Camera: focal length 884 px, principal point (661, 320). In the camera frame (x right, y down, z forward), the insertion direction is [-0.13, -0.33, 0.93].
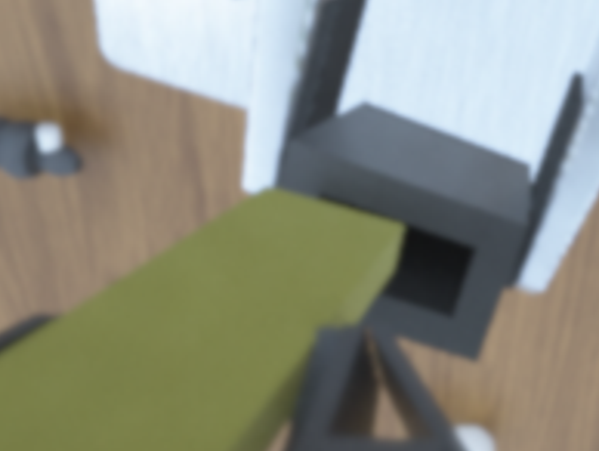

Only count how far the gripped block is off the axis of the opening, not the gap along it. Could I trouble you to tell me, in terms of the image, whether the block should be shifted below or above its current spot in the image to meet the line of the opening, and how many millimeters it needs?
Below, 5.9 mm
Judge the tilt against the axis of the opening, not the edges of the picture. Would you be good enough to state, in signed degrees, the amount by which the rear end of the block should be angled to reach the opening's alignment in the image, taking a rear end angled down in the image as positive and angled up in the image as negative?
-2°
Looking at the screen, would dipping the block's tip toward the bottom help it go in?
Yes
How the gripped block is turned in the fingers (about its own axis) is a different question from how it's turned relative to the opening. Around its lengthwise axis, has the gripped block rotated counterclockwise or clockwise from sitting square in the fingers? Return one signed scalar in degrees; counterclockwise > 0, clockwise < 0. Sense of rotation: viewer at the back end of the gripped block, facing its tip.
-14
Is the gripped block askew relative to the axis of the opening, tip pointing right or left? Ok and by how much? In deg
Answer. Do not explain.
right, 3°
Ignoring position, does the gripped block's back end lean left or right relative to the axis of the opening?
left
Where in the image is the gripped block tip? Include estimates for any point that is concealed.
(331, 228)
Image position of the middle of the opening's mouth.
(388, 257)
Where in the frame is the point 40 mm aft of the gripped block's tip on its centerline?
(161, 390)
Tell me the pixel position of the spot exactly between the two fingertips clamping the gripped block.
(229, 352)
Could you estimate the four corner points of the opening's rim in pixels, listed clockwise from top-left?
(320, 192), (477, 247), (452, 318), (298, 267)
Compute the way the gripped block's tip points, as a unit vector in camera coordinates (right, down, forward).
[-0.07, -0.36, 0.93]
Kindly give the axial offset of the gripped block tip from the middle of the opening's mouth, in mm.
8.9 mm
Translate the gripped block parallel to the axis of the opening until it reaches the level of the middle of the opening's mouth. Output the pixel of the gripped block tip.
(348, 210)
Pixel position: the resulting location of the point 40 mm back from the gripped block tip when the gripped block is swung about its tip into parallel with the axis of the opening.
(195, 371)
